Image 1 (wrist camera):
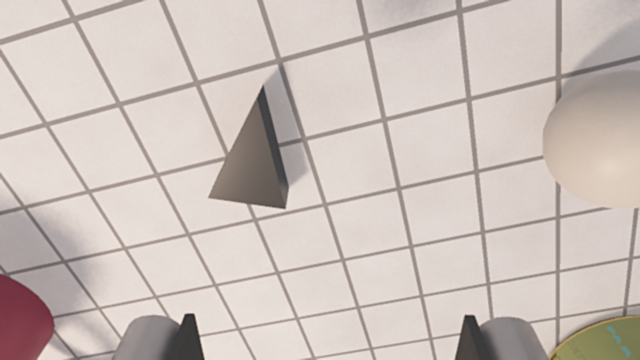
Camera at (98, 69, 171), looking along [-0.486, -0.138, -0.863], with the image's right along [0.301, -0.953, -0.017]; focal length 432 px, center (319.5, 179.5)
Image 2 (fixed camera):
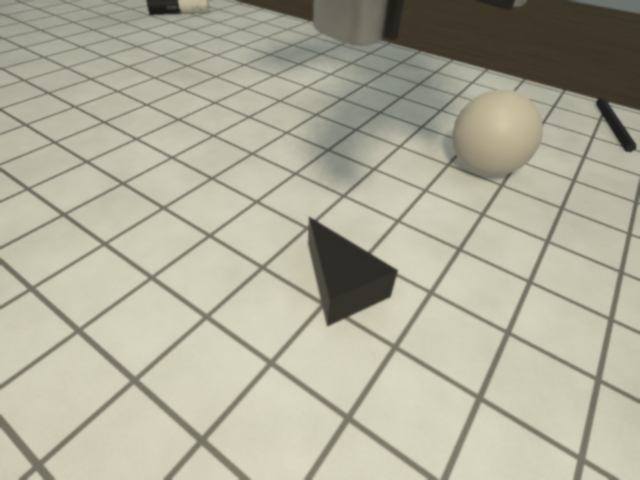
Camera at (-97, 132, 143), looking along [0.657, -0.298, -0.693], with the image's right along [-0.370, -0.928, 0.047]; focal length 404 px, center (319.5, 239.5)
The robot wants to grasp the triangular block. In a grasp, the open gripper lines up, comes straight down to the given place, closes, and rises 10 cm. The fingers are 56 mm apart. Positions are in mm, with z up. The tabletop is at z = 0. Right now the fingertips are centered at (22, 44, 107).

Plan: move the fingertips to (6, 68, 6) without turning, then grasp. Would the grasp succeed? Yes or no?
Yes

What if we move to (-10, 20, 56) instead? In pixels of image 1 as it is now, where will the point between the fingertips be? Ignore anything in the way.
(363, 297)

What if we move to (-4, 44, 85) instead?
(302, 339)
